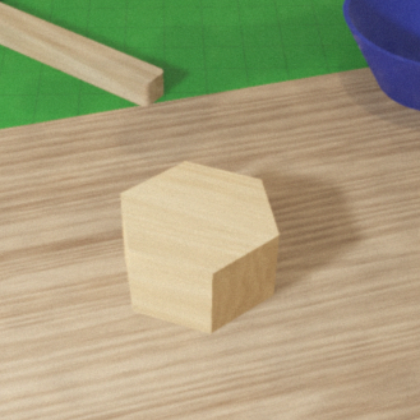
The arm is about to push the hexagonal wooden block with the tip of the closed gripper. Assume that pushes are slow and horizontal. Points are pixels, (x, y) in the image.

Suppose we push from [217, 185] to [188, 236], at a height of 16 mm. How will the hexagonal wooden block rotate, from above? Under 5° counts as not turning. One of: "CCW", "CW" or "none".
CCW
